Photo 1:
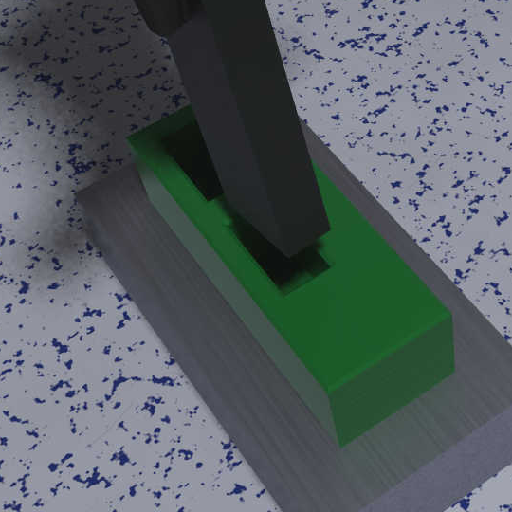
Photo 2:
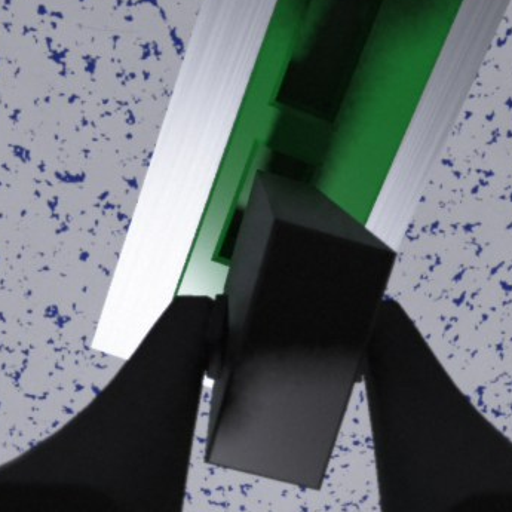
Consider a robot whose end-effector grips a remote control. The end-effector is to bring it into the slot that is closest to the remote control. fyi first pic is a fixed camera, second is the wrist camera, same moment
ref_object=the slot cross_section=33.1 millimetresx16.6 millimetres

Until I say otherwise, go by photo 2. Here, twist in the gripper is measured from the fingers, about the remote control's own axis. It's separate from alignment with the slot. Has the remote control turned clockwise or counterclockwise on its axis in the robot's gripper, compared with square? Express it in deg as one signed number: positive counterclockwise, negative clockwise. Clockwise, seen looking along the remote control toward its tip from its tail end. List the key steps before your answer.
Across its tip, its midline runs from (242, 229) to (294, 244)
Square in the fingers, that would run from (241, 236) to (295, 237)
So it's rolled about 15° clockwise
Final answer: -15

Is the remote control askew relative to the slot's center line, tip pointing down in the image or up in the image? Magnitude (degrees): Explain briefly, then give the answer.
Tip at (268, 237)
50 mm back along its center line: (277, 273)
If it were straight, that would be at (267, 306)
The difference has a component of 31.5 px up in the image
At about 4.86 px/mm, that's 31.5 / 4.86 = 6.5 mm
Its tail end leans asin(6.5 / 50) = 7° that way, so its tip points down in the image
Final answer: 7° down

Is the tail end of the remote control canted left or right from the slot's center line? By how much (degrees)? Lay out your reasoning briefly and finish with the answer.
Tip at (268, 237)
50 mm back along its center line: (277, 273)
If it were straight, that would be at (267, 306)
The difference has a component of 9.7 px right
At about 5.16 px/mm, that's 9.7 / 5.16 = 1.9 mm
Its tail end leans asin(1.9 / 50) = 2° that way, so its tip points left
Final answer: 2° right

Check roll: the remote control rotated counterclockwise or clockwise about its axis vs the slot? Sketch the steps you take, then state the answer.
Across its tip, its midline runs from (242, 229) to (294, 244)
Matched to the slot, that would run from (242, 227) to (293, 246)
So it's rolled about 4° counterclockwise
Final answer: Counterclockwise

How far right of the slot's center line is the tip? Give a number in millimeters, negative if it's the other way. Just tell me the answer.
0.5

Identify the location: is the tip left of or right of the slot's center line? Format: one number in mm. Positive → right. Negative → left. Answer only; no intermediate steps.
0.5

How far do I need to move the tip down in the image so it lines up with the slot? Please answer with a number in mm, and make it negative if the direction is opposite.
-2.9

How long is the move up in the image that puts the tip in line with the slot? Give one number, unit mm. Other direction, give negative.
2.9
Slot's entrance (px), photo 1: (277, 242)
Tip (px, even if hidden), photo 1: (279, 218)
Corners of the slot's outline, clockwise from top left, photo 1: (226, 222), (272, 196), (330, 264), (282, 292)
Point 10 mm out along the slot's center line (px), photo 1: (272, 222)
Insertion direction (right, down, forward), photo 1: [0.02, 0.59, 0.81]
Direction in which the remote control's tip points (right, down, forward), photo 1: [0.11, 0.66, 0.74]
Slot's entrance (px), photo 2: (266, 213)
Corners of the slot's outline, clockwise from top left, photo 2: (258, 144), (317, 167), (273, 277), (217, 257)
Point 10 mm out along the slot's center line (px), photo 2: (266, 222)
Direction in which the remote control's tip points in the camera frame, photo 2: [-0.05, -0.23, 0.97]
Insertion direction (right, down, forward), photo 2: [-0.01, -0.36, 0.93]
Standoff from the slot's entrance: 13.6 mm
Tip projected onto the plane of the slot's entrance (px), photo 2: (268, 223)
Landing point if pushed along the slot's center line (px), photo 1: (286, 245)

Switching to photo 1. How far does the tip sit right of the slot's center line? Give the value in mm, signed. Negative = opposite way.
2.4

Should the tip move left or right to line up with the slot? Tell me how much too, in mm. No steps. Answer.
2.4 mm left
